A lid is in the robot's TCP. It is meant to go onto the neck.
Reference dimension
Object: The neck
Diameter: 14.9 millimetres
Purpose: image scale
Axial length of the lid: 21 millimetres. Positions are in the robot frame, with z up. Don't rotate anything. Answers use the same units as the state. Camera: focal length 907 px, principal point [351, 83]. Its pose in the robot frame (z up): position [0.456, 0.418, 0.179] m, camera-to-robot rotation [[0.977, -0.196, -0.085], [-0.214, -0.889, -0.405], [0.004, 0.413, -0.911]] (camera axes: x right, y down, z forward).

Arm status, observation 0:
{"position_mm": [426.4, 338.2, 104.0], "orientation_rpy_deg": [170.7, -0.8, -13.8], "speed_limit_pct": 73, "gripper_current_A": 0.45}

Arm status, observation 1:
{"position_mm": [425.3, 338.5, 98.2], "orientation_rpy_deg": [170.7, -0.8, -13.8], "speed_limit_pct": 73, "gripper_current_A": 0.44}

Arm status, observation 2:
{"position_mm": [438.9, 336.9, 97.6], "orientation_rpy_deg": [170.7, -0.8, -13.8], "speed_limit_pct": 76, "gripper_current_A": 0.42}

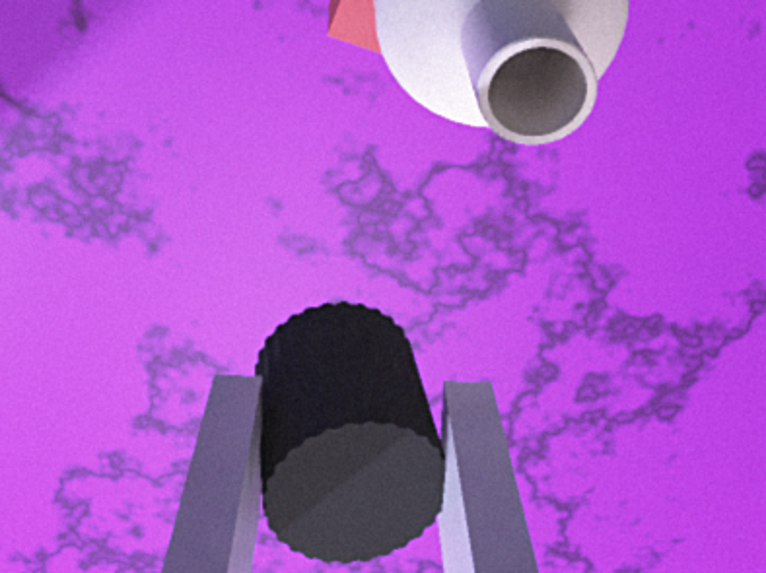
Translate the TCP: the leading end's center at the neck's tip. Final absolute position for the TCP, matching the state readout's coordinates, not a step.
[471.3, 366.7, 89.3]
